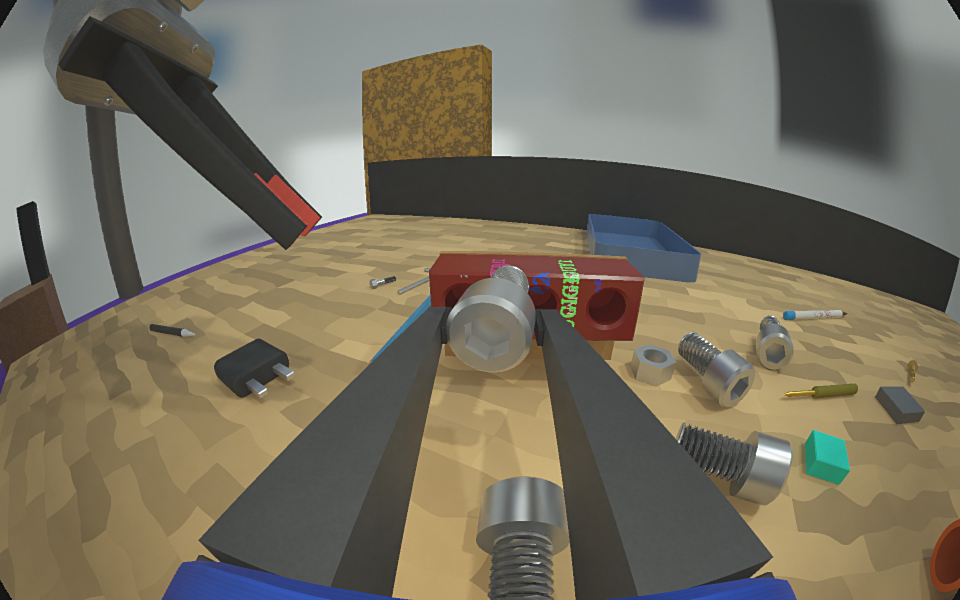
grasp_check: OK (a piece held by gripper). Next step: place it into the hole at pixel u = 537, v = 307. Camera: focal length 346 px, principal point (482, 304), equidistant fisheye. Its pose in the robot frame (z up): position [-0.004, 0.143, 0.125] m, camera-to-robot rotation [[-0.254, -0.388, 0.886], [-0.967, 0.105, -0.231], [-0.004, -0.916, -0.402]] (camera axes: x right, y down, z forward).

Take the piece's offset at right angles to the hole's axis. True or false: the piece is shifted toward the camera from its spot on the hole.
True
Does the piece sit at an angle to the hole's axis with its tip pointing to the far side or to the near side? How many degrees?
1 degree to the far side
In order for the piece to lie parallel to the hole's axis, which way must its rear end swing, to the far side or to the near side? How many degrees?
1 degree to the far side
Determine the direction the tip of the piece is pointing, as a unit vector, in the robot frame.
[0.89, -0.45, 0.00]
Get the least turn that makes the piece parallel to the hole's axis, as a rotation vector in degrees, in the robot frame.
[0, 0, 8]
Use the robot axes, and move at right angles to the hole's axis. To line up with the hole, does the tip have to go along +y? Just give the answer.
No
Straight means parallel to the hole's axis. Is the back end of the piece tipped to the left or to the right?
left
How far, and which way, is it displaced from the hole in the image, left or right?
13.1 mm left
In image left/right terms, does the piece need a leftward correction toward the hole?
No
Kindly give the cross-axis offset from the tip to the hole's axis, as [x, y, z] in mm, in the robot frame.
[-4.9, -14.0, -13.4]
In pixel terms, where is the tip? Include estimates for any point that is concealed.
(509, 284)
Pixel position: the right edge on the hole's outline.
(557, 305)
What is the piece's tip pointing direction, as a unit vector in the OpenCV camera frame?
[0.21, -0.39, 0.90]
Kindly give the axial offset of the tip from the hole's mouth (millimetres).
3.0
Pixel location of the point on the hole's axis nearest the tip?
(537, 309)
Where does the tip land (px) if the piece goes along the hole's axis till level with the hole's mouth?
(509, 281)
